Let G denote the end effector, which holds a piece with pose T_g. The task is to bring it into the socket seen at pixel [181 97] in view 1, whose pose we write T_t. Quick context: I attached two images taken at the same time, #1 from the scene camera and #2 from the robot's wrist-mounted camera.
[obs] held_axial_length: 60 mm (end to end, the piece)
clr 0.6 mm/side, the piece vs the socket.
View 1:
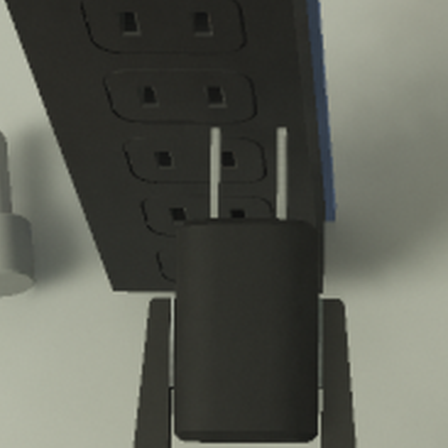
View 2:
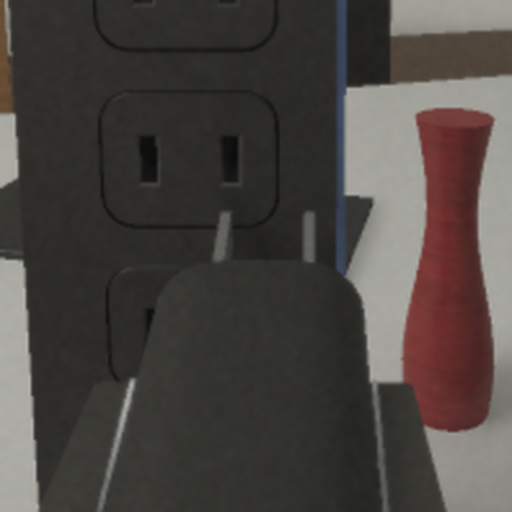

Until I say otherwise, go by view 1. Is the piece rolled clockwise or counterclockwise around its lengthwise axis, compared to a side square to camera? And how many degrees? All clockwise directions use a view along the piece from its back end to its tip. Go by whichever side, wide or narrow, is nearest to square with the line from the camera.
5° counterclockwise

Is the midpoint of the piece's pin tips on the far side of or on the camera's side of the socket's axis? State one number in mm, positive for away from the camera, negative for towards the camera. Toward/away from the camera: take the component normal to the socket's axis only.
+8.8

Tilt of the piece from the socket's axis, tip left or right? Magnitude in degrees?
2° left

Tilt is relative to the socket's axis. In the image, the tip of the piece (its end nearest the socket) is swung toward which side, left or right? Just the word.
left

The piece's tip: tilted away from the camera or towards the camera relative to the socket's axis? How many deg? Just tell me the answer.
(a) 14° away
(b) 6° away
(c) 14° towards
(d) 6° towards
c

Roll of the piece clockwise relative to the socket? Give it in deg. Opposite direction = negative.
0
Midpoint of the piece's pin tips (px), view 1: [249, 130]
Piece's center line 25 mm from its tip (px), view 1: [248, 259]
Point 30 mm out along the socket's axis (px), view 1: [174, 245]
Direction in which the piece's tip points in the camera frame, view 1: [0.01, -1.00, 0.09]
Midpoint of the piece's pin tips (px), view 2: [268, 227]
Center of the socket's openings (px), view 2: [189, 160]
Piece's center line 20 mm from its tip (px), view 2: [260, 319]
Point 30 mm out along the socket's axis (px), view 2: [151, 237]
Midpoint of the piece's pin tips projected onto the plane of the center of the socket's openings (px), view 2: [268, 223]
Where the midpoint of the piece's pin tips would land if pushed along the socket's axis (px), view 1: [250, 121]

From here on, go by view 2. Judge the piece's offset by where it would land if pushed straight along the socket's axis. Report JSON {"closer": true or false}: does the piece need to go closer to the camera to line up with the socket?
{"closer": true}

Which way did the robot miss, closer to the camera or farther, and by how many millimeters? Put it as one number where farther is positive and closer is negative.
+6.2 mm

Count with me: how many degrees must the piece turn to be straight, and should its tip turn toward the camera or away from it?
14 degrees, away from the camera.

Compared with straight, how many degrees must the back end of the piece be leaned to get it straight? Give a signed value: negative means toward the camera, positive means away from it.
-14°

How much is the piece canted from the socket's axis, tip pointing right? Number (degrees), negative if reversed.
-4

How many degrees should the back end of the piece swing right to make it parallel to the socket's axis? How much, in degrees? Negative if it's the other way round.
-4
